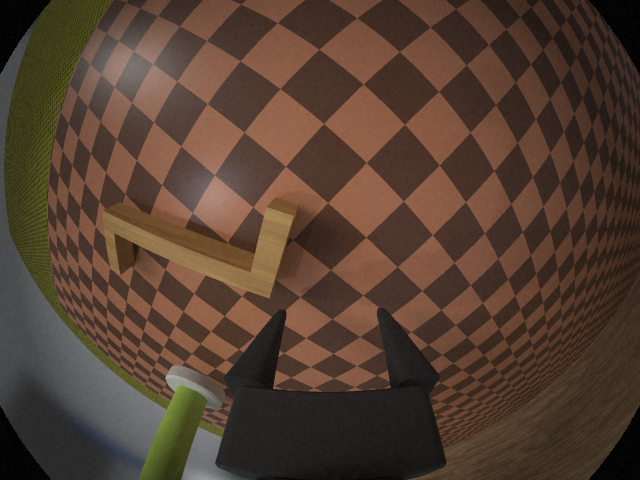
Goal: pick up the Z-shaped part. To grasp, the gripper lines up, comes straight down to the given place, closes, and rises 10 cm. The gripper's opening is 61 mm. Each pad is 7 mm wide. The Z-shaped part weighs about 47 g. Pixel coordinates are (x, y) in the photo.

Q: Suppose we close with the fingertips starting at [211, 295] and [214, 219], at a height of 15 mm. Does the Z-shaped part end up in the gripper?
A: Yes
